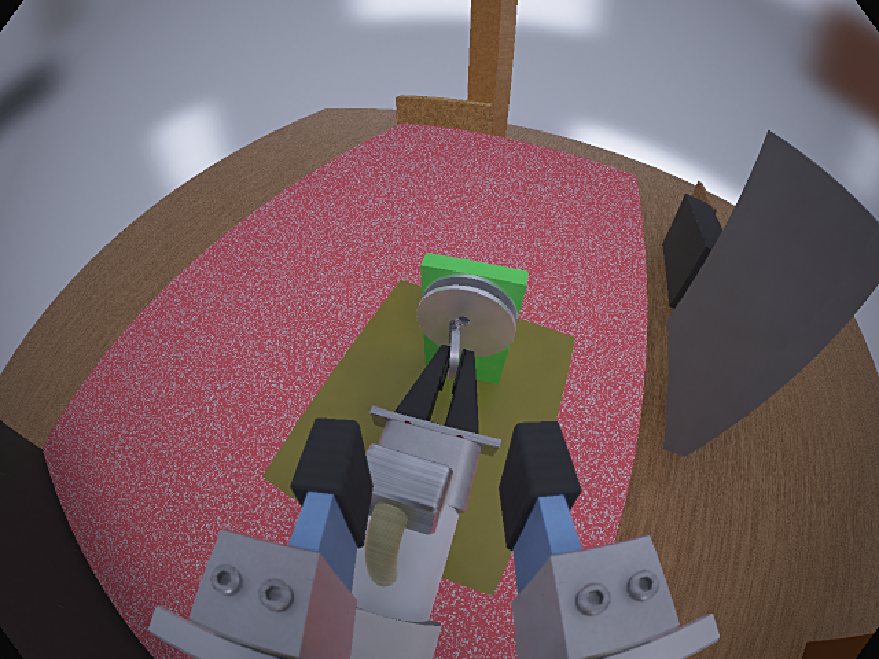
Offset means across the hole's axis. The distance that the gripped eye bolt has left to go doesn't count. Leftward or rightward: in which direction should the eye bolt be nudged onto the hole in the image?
Rightward
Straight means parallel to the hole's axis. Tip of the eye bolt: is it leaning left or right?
Left.
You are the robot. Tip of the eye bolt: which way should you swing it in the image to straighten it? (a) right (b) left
a
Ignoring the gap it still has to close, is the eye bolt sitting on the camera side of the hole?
Yes
